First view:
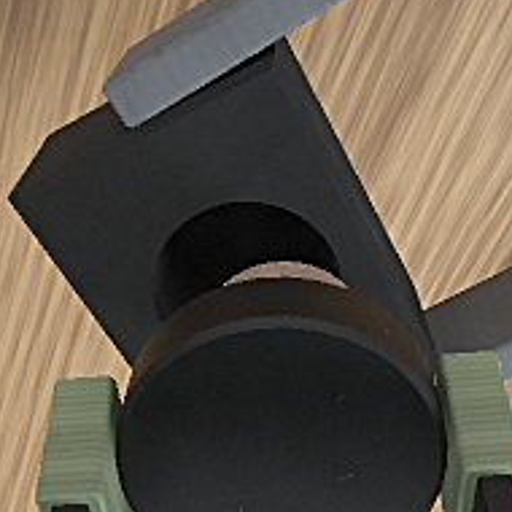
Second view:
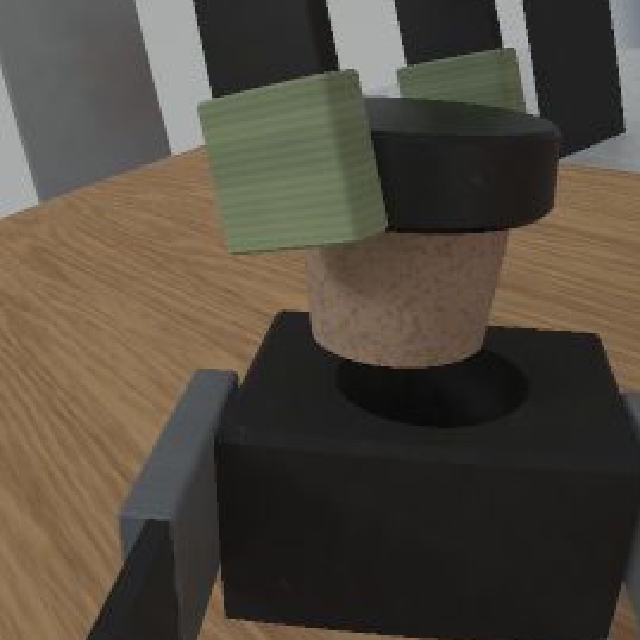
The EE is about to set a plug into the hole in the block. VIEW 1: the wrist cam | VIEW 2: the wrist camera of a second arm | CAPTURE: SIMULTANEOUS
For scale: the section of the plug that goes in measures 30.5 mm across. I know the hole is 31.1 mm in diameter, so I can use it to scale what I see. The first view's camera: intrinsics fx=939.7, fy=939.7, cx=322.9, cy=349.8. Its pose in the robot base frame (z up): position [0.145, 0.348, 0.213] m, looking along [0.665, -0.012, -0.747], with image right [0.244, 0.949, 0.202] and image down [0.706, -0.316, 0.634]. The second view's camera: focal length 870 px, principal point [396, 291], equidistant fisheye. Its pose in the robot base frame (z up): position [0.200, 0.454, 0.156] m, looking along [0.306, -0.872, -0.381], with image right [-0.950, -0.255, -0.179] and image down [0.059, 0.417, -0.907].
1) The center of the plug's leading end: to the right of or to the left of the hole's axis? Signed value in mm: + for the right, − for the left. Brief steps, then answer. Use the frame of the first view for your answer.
Leading end at [285, 336], hole at [247, 291]
Gap along the axis ≈ 9.1 mm
Pushed straight in, it lands at [283, 310]
Its miss has a component of 35.3 px to the right
Scale that way ≈ 6.08 px/mm
Offset = 35.3 / 6.08 = 5.8 mm
Final answer: +5.8

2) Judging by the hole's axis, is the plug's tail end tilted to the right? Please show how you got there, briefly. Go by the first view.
Leading end at [285, 336]
30 mm back along its center line: [282, 450]
If it were straight, that would be at [291, 446]
The difference has a component of 9.1 px to the left
At about 7.7 px/mm, that's 9.1 / 7.7 = 1.2 mm
Its tail end leans asin(1.2 / 30) = 2° that way, so its leading end points to the right
Final answer: No

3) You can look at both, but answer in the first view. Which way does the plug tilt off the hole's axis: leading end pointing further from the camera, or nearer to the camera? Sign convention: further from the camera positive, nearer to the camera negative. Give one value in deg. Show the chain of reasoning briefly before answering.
If it were straight, the plug would be seen about 29° from end-on
It's seen about 30° from end-on
Its tail end leans 30 - 29 = 1° further from the camera, so its leading end points nearer to the camera
Final answer: -1

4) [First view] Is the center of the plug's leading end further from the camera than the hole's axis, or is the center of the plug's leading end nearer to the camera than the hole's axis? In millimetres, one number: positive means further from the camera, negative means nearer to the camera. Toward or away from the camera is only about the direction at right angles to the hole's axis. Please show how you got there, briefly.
The first view: leading end at [285, 336], hole at [247, 291]
The second view: leading end at [397, 333], hole at [432, 378]
Let g be the gap along the axis, d the offset away from the first view's camera, and s the offset to the right in the first view
s ≈ 5.8 mm
In the first view it looks 6.9 mm out along the axis: 0.44 g + 0.9 d - 0.04 s = 6.9
In the second view it looks 6.5 mm out along the axis: 0.89 g + 0.21 d - 0.4 s = 6.5
Solving: g = 9.1 mm, d = 3.5 mm
Final answer: +3.5
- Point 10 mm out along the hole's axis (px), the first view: [247, 319]
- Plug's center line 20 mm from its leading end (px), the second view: [405, 204]
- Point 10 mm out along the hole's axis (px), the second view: [437, 321]
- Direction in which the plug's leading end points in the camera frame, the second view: [-0.06, 0.95, 0.32]
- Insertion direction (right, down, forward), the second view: [-0.05, 0.93, 0.36]
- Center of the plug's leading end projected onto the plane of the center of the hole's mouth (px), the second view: [394, 385]
